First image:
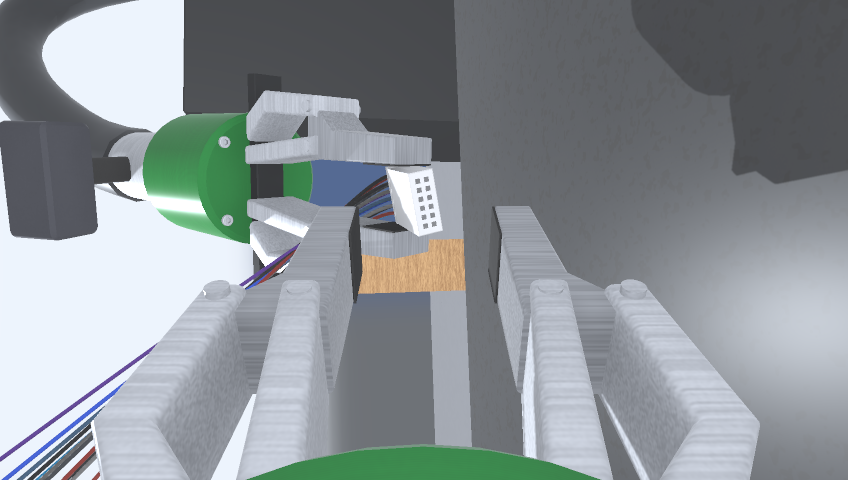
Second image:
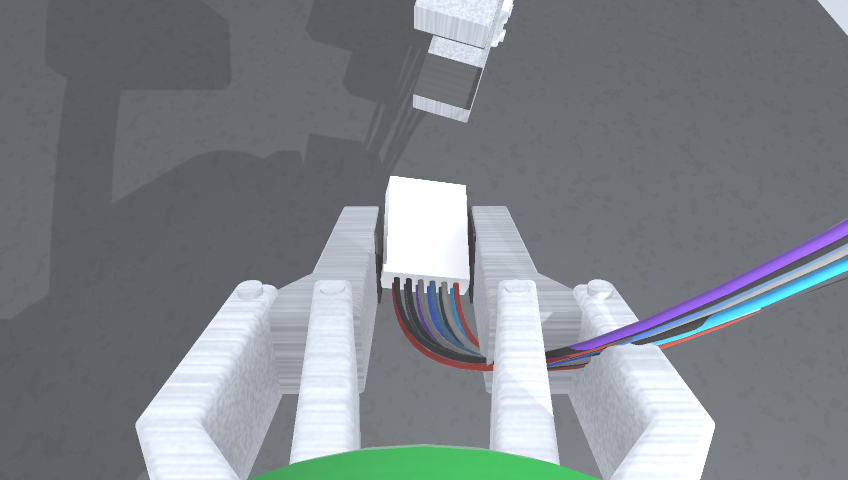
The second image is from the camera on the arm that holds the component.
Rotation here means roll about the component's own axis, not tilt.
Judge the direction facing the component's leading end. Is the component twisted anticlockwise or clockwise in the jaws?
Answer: Anticlockwise
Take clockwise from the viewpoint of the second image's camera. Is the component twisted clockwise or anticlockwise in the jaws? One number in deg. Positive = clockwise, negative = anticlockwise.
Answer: 12.1
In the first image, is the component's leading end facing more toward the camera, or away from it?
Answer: Toward
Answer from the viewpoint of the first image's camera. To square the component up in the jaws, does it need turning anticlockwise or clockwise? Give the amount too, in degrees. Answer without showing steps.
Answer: 12.1° clockwise
